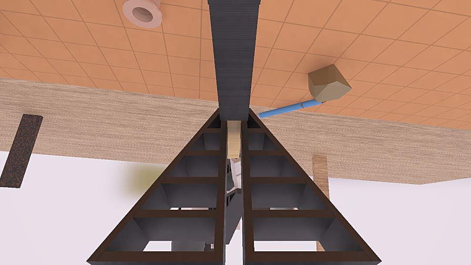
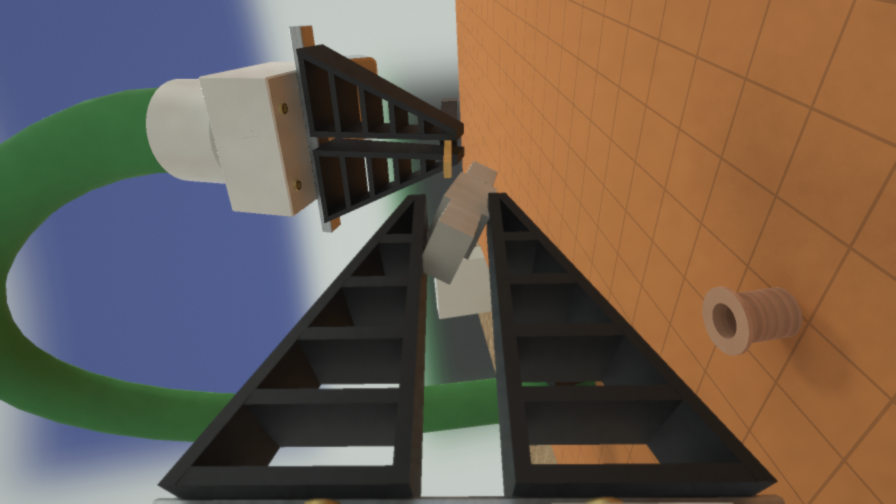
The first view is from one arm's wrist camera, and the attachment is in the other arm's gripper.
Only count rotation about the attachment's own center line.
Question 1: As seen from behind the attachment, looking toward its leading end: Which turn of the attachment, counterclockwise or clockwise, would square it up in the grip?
Counterclockwise
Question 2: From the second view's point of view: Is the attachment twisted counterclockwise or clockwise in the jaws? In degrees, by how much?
Clockwise, 25°
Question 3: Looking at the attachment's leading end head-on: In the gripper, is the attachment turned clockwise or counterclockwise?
Counterclockwise
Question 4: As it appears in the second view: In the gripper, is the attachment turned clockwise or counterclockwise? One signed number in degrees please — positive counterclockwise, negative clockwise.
-25
